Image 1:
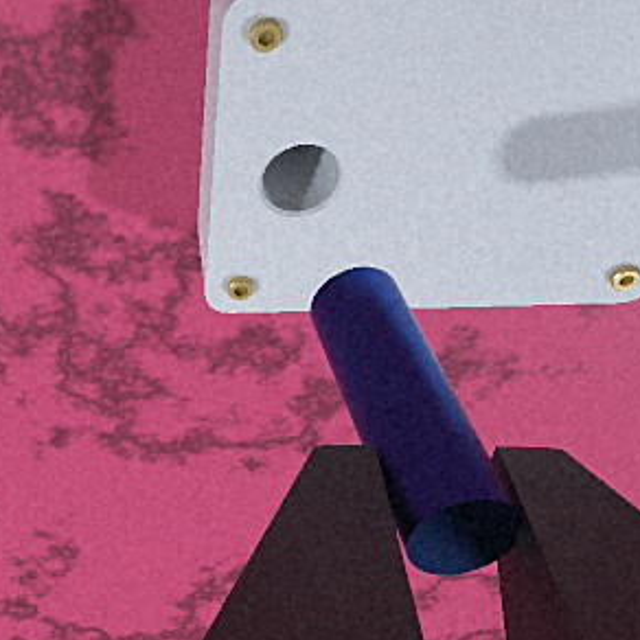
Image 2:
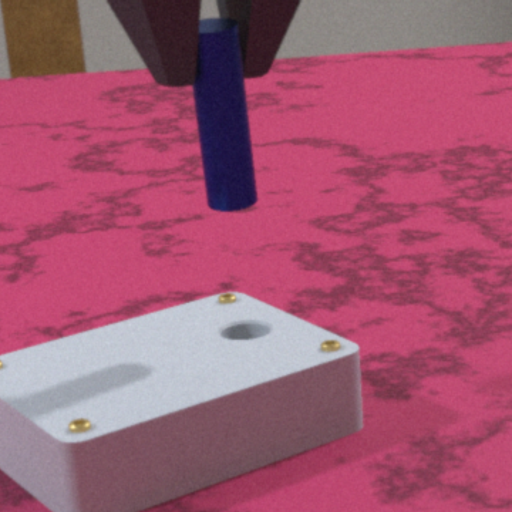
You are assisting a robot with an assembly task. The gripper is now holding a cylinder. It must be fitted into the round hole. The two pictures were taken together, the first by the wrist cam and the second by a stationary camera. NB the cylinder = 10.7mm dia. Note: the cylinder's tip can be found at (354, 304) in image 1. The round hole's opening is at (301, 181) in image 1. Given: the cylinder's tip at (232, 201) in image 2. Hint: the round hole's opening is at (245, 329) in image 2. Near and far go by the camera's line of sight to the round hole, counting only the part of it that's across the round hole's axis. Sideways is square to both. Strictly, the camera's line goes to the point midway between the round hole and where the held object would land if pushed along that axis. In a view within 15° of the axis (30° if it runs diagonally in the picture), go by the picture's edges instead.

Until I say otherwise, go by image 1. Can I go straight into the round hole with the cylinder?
Not yet. Tilt the cylinder's rear end 6 degrees to the left and 3 degrees away from the viewer, pivoting on its tip. Move the cylinder 2.7 mm to the left and 1.7 mm away from the viewer. Then guide it straight in.

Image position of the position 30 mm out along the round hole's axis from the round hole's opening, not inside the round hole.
(333, 319)

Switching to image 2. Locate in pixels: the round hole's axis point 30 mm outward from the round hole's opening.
(234, 198)

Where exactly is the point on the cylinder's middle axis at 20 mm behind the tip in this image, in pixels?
(221, 110)

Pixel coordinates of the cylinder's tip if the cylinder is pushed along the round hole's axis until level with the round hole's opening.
(243, 335)

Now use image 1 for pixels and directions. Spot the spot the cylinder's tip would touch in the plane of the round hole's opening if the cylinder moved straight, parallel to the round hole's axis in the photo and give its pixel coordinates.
(318, 165)
